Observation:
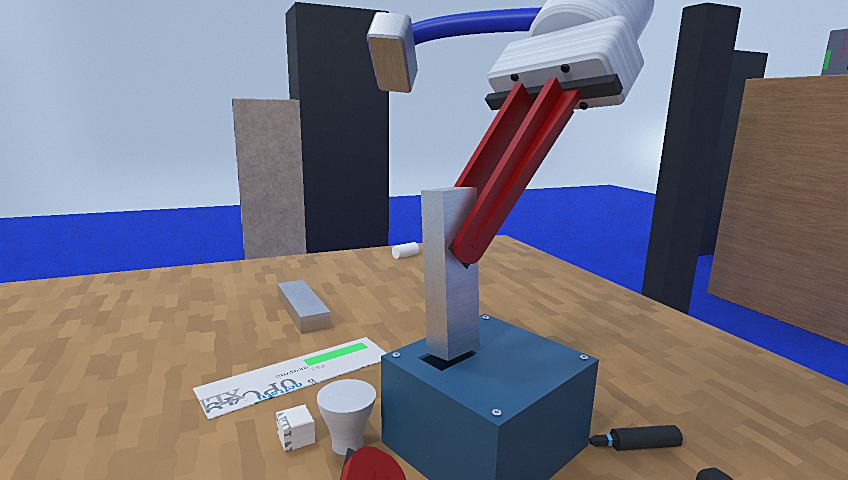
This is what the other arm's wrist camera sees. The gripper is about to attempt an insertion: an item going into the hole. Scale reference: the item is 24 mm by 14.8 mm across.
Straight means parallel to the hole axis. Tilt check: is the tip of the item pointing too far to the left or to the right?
right

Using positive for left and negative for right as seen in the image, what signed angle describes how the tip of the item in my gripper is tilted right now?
-4°

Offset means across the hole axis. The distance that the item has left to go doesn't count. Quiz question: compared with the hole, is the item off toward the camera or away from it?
Away from it

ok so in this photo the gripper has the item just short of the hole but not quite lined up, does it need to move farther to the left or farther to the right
farther to the left

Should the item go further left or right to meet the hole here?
left

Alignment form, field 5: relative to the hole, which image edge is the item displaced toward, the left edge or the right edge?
Right edge

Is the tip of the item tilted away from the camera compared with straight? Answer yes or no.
no
